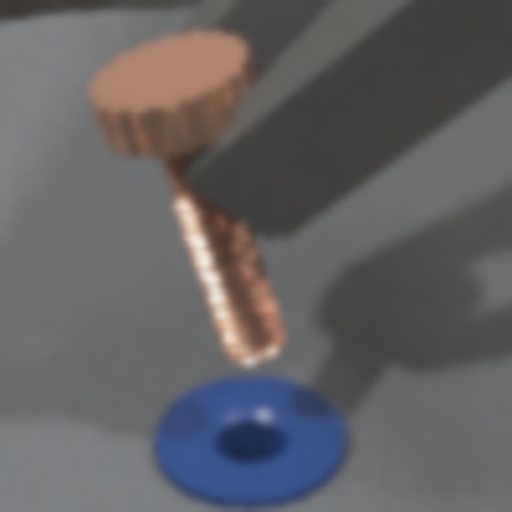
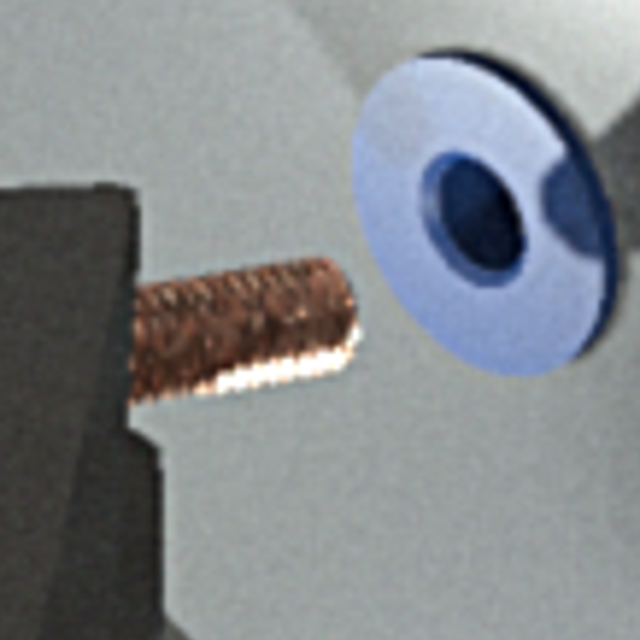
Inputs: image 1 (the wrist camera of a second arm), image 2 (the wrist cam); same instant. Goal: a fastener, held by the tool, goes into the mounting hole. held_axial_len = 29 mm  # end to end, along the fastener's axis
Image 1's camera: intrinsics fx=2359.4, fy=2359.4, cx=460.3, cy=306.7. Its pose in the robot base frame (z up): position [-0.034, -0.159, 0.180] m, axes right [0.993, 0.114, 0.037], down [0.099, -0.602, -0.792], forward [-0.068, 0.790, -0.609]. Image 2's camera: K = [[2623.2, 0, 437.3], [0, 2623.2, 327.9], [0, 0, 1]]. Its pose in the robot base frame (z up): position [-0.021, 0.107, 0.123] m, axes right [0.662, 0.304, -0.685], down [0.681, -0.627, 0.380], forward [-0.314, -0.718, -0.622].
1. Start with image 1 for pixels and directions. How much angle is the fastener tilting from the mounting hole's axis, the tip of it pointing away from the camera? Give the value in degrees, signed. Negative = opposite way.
-7
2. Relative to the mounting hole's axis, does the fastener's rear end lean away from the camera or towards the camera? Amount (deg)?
7° away
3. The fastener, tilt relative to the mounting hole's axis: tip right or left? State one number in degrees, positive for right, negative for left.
+14
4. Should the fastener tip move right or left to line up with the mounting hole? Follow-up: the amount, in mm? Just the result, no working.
0.6 mm left
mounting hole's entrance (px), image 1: (250, 435)
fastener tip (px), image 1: (255, 346)
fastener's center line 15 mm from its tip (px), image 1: (211, 209)
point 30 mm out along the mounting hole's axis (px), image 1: (244, 177)
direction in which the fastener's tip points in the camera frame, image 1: [0.21, 0.83, 0.52]
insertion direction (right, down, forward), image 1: [-0.04, 0.79, 0.61]
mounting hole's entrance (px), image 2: (472, 220)
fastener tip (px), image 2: (328, 311)
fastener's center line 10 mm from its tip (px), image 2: (158, 341)
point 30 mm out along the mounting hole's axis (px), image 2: (37, 447)
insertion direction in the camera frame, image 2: [0.69, -0.38, 0.62]
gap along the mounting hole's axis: 11.3 mm
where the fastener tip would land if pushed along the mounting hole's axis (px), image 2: (478, 232)
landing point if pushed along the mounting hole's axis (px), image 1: (257, 438)
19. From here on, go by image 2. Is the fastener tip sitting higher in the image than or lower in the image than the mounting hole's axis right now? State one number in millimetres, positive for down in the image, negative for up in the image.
+0.7
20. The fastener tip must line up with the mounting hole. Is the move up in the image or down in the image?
up
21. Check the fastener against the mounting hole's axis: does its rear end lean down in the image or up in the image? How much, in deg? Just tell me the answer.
15° up
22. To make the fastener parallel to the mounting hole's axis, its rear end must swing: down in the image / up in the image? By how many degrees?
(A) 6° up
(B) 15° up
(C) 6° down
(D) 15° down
D
